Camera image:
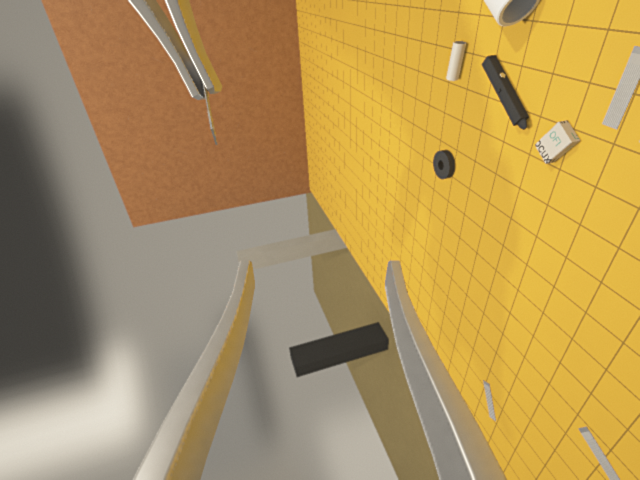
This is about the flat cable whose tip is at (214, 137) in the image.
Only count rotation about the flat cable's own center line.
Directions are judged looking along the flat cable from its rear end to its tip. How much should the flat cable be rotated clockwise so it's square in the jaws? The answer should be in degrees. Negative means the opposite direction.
20
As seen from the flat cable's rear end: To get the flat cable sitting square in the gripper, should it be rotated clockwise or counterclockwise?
Clockwise
